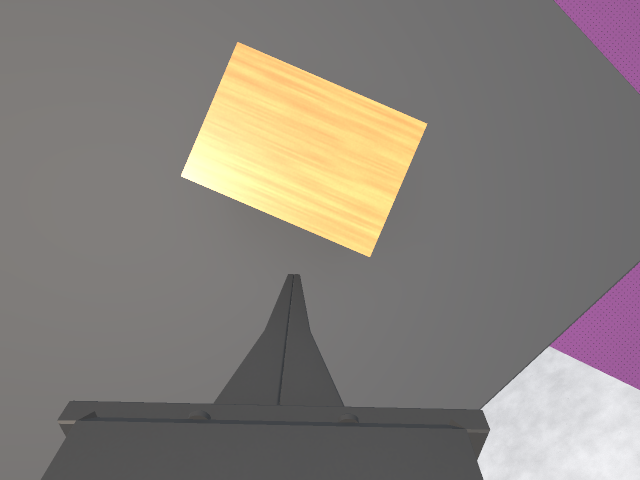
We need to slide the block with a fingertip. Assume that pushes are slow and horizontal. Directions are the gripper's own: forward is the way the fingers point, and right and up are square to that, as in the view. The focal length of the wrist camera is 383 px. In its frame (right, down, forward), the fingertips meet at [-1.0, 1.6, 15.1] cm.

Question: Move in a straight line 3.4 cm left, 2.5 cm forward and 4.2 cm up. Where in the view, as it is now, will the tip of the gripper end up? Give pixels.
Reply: [209, 152]

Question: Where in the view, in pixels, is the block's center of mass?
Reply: [307, 168]

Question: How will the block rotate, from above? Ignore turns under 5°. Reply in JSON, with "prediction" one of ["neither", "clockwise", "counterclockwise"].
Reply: {"prediction": "clockwise"}

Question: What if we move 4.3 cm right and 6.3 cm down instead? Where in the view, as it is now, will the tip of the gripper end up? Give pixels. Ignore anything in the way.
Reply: [385, 387]

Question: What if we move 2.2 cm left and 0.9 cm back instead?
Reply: [234, 292]
